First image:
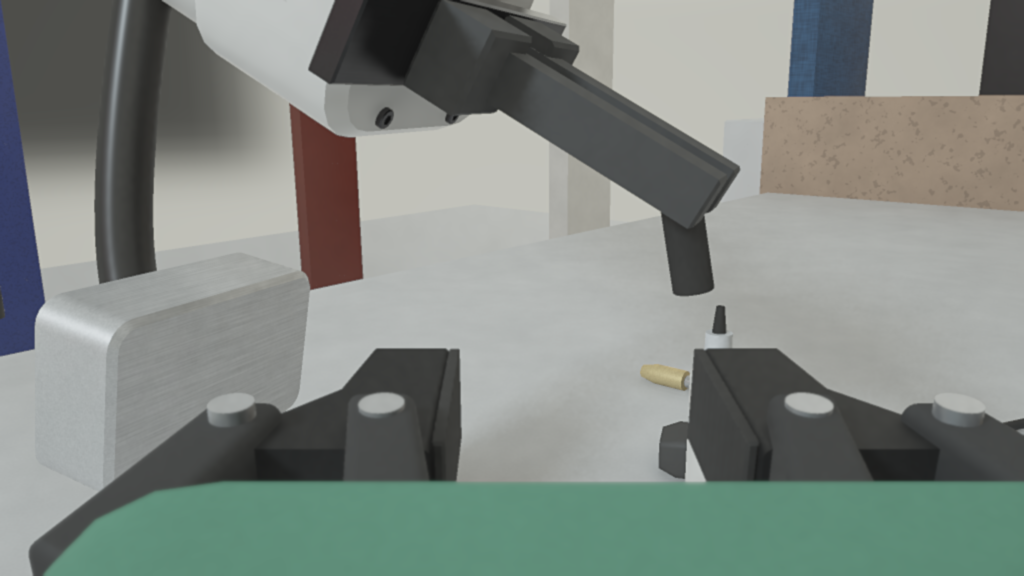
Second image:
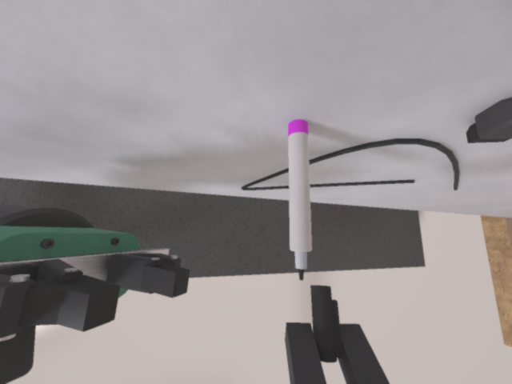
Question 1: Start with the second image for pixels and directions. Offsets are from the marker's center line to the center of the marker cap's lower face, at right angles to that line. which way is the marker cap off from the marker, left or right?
right

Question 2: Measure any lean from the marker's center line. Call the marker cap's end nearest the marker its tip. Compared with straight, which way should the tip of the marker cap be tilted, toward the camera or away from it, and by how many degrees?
Toward the camera, 10°

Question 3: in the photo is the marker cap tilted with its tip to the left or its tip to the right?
left

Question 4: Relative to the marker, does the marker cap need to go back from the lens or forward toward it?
Back from the lens, 5 mm.
